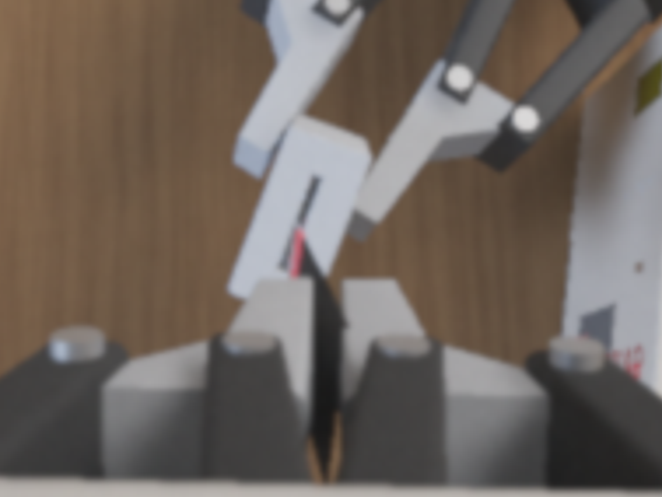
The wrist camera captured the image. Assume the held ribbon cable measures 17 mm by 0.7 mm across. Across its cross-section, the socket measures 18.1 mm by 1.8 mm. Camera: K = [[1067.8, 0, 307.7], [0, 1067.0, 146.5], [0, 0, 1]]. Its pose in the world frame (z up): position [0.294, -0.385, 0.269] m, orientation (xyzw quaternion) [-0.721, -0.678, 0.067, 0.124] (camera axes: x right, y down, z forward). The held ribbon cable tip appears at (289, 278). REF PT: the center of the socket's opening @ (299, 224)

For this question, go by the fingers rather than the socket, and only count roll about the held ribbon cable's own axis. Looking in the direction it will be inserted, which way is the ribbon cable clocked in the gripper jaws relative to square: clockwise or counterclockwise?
Clockwise

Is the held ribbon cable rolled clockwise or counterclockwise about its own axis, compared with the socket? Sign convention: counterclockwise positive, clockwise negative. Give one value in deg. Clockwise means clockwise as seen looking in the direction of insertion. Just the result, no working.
+13

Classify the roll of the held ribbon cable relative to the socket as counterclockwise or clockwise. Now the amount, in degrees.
counterclockwise, 13 deg

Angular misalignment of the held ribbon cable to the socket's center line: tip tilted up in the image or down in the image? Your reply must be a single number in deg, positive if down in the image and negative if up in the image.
-2

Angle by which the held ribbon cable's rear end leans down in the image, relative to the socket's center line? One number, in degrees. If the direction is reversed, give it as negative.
+2

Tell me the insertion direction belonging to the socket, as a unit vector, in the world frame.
[-0.35, 0.11, -0.93]

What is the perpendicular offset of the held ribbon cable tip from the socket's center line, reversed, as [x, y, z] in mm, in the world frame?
[-2.9, 0.9, 1.2]

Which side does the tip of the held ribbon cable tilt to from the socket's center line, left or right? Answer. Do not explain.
left

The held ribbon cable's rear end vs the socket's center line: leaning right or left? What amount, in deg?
right, 7 deg

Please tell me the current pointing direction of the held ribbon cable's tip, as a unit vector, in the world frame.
[-0.39, -0.02, -0.92]

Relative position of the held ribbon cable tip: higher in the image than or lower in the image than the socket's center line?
lower

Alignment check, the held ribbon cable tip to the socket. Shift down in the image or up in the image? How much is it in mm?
up, 3 mm

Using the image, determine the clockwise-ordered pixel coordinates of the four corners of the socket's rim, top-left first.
(312, 175), (322, 178), (286, 273), (276, 270)

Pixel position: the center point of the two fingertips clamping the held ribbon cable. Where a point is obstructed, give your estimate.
(325, 347)

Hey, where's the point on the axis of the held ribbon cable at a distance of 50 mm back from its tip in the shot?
(334, 399)

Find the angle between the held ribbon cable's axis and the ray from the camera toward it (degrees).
15 deg

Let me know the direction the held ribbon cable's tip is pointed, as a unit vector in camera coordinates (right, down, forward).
[-0.11, -0.13, 0.99]

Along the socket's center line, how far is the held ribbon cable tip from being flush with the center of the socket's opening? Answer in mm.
Unclear when looking along the axis: about 12 to 32 mm. A look from the side would help.

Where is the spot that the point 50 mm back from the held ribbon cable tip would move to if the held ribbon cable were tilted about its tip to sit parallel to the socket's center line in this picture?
(271, 386)

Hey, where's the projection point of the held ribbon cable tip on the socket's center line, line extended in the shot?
(294, 258)

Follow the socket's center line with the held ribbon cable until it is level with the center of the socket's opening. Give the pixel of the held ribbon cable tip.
(295, 242)
